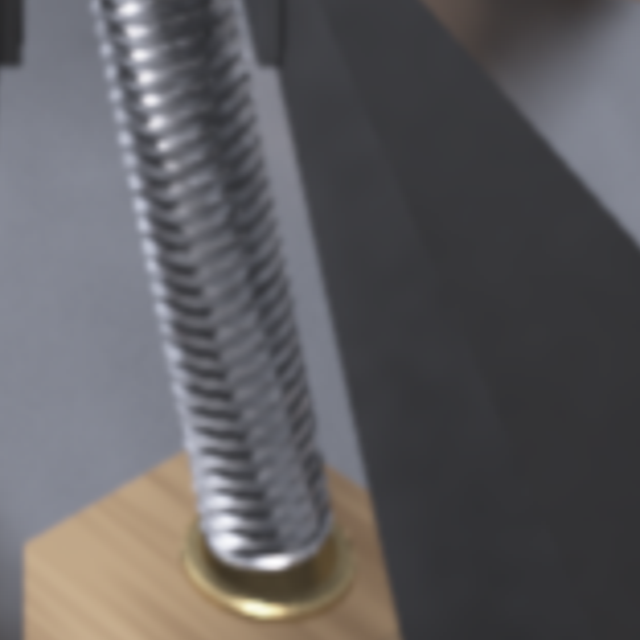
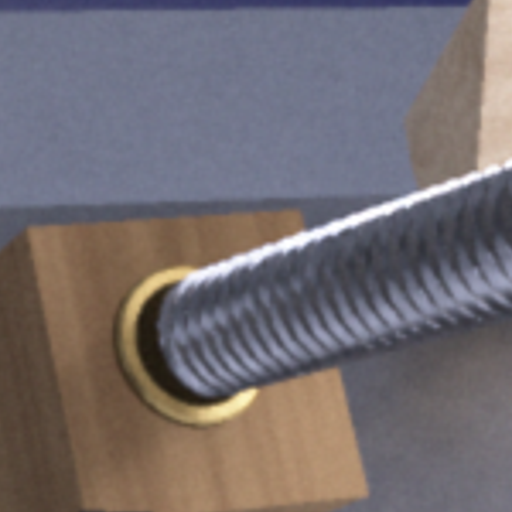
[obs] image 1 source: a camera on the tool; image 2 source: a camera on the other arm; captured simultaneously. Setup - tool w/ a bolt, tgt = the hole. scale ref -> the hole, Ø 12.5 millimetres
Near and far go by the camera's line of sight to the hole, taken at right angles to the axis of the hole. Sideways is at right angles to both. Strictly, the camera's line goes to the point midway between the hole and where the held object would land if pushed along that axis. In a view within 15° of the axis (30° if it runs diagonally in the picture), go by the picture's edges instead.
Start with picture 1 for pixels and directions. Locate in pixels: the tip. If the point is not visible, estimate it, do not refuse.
(269, 525)
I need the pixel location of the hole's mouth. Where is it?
(268, 547)
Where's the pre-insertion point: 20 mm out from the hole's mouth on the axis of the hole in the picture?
(274, 351)
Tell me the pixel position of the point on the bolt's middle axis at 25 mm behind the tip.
(220, 285)
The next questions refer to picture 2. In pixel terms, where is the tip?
(206, 336)
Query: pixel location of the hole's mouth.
(195, 343)
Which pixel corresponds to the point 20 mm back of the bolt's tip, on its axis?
(352, 291)
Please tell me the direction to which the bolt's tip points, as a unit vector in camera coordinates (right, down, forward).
[-0.46, 0.21, 0.87]
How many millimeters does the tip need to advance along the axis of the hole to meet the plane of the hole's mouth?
2.2 mm
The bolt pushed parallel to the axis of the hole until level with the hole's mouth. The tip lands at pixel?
(195, 343)
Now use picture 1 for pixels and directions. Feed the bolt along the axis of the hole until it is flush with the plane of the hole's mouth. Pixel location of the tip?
(268, 546)
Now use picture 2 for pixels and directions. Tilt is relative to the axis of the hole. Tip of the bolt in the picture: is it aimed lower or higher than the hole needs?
higher
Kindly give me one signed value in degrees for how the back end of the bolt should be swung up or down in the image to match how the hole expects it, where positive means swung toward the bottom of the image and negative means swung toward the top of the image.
-10°
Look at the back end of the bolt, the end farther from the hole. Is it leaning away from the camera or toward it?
Away
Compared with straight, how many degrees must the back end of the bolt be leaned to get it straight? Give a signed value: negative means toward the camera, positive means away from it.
-6°
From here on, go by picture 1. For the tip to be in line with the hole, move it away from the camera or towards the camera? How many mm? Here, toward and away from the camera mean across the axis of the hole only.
0.0 mm
